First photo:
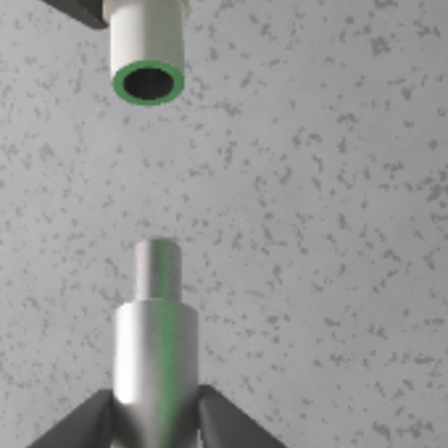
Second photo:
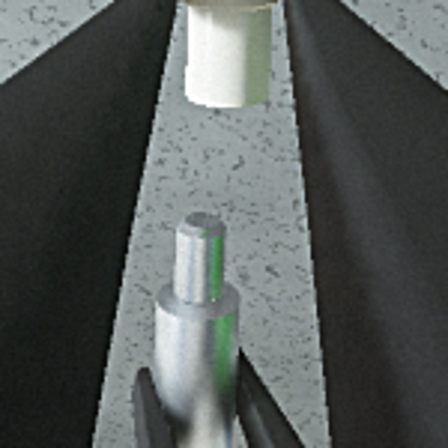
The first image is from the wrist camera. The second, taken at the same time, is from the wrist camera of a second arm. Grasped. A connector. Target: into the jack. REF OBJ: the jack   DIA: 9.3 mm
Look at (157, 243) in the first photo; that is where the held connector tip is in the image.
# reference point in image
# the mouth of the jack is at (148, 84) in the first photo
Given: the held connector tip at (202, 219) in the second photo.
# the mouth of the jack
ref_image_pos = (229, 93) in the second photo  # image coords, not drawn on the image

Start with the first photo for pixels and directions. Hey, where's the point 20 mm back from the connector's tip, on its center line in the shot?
(156, 347)
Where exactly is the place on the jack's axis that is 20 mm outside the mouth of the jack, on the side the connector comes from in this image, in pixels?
(151, 183)
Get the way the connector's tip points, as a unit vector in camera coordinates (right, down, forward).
[0.00, -0.95, 0.31]
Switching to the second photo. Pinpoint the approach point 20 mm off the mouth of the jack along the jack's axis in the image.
(227, 214)
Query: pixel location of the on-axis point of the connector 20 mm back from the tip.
(197, 330)
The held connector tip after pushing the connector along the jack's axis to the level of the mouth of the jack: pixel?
(203, 74)
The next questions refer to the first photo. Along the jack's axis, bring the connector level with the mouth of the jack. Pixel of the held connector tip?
(154, 121)
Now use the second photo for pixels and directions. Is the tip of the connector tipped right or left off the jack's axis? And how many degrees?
2° right
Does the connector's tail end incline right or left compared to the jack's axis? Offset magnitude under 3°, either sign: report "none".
none
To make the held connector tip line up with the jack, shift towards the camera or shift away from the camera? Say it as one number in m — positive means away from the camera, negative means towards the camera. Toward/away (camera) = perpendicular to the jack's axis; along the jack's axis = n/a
-0.0106
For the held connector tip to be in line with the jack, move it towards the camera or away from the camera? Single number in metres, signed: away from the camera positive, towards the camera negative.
-0.0106
